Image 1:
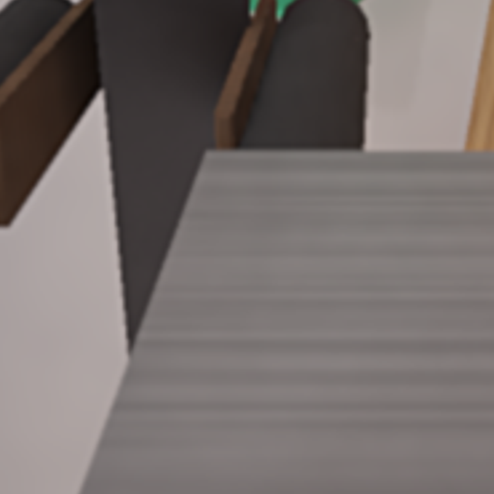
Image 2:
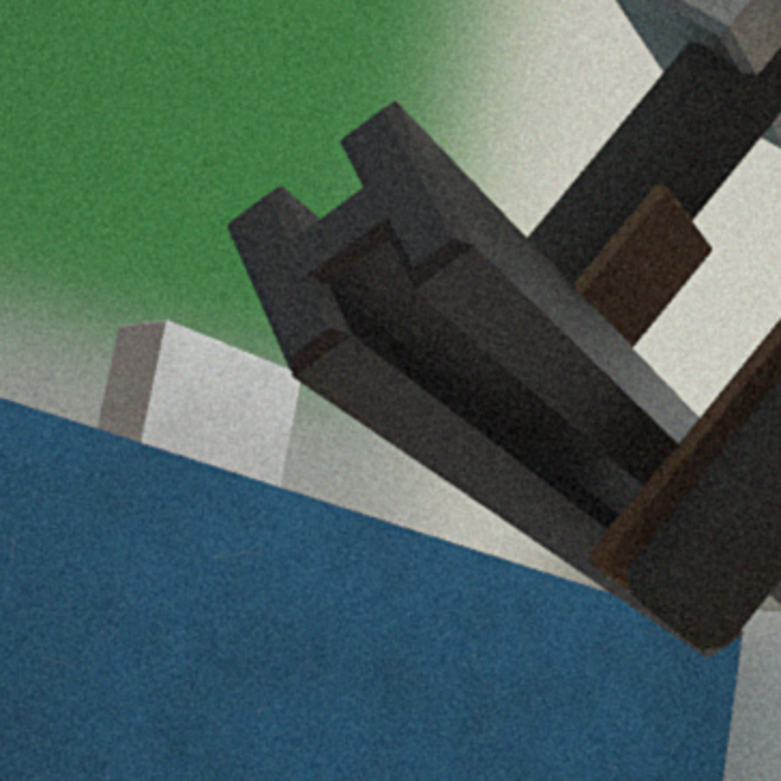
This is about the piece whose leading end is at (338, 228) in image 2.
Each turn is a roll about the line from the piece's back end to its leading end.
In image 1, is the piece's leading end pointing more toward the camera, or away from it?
Away

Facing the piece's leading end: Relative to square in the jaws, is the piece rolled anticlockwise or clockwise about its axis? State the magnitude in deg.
Clockwise, 19°

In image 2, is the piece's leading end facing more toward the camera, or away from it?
Toward
